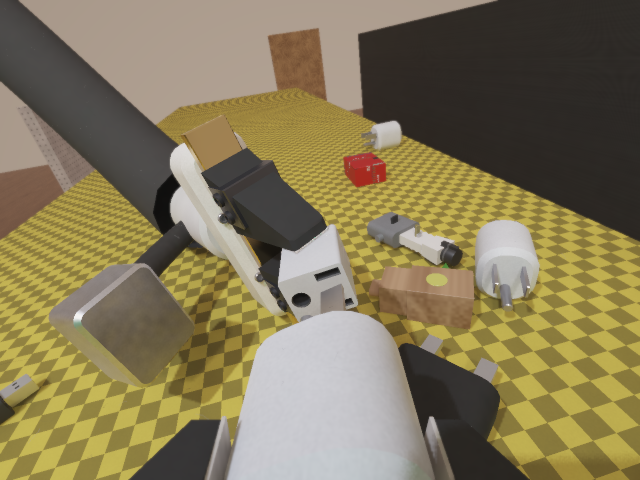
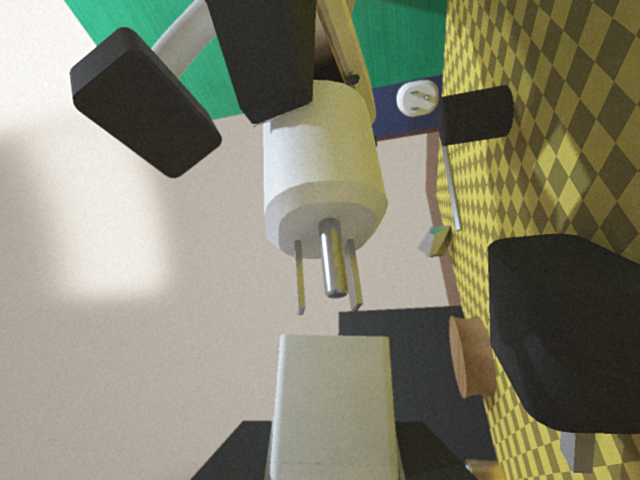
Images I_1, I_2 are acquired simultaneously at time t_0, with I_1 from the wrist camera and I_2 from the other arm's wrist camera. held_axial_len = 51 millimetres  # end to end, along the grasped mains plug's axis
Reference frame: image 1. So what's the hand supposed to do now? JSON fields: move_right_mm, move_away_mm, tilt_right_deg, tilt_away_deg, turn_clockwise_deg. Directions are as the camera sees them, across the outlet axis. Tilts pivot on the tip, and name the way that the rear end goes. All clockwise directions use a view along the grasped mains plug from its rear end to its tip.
{"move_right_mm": -1.8, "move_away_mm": 0.6, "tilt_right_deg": 2, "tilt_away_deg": 6, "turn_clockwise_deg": 7}

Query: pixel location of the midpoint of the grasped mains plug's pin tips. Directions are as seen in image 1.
(326, 312)

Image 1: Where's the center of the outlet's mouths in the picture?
(318, 294)

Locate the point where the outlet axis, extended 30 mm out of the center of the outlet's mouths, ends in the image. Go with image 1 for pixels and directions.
(323, 380)

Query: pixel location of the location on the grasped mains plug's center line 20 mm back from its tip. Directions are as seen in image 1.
(326, 367)

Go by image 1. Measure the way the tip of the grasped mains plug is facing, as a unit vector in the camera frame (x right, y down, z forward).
[0.01, -0.42, 0.91]

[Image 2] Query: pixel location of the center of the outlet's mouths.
(333, 345)

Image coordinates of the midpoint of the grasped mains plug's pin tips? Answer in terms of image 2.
(332, 304)

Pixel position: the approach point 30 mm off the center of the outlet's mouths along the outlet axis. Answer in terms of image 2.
(333, 213)

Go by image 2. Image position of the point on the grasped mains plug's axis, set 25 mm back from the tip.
(322, 204)

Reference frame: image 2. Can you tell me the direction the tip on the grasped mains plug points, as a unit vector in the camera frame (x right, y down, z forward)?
[0.09, 0.89, -0.45]

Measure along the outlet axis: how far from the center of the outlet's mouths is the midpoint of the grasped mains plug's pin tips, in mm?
8.7 mm

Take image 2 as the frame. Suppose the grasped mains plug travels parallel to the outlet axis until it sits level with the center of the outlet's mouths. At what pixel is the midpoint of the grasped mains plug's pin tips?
(332, 347)

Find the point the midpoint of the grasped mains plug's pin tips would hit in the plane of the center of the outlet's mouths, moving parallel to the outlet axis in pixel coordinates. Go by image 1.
(324, 292)

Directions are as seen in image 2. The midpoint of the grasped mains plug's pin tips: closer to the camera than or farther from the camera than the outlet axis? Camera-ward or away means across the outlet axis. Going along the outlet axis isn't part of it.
Farther

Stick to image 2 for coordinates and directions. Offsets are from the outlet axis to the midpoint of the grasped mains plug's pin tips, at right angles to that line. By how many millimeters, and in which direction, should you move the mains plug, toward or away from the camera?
1.9 mm toward the camera
